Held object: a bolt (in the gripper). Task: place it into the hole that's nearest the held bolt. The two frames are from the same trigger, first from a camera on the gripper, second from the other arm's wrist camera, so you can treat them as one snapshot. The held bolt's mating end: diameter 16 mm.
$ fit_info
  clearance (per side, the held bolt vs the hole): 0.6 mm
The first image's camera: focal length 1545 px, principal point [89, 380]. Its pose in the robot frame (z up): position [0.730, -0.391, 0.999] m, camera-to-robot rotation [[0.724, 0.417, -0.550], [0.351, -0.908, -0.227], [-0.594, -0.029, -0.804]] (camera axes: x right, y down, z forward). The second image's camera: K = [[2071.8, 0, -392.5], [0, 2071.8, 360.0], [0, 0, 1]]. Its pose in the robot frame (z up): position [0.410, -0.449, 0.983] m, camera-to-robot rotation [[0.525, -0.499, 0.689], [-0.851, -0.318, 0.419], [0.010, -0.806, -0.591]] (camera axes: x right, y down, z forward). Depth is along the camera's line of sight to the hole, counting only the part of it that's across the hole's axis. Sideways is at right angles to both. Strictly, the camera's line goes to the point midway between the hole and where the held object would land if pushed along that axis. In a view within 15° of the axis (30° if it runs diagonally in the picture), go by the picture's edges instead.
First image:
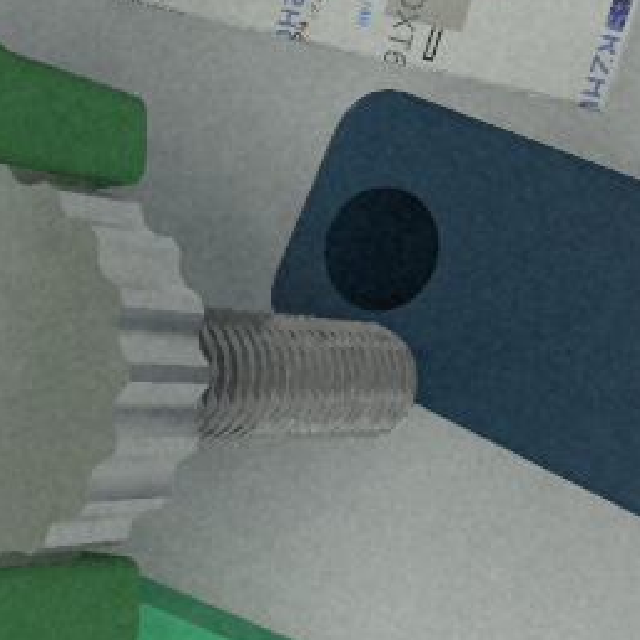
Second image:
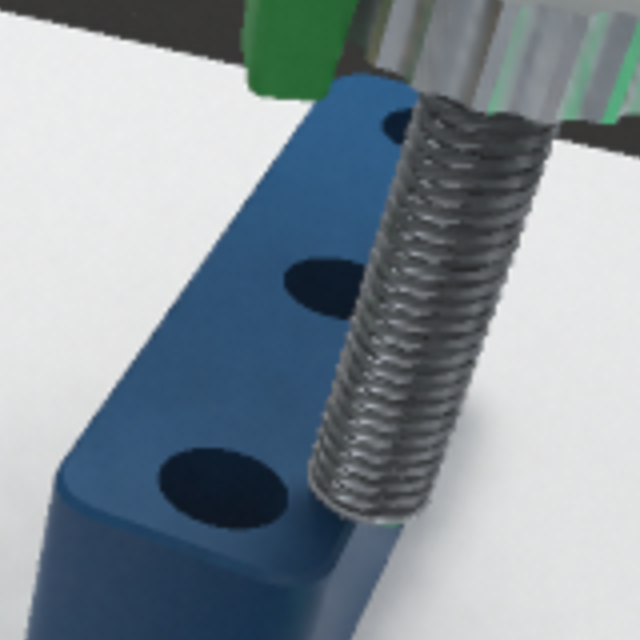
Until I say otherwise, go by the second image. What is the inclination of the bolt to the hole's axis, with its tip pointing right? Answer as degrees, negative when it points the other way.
-1.0
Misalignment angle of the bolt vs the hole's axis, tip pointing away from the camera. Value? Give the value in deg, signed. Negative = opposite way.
1.2
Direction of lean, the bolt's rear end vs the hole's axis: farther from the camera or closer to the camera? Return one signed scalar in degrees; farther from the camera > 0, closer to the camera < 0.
-1.2
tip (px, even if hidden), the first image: [367, 380]
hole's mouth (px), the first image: [380, 249]
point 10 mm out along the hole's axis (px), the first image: [346, 241]
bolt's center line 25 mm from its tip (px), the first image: [270, 376]
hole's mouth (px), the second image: [223, 487]
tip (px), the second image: [366, 489]
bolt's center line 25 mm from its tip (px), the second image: [414, 338]
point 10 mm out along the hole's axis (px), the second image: [237, 428]
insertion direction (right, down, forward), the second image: [-0.01, 0.81, 0.59]
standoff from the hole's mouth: 2.2 mm
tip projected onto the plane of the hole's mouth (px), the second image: [362, 502]
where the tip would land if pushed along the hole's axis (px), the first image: [374, 381]
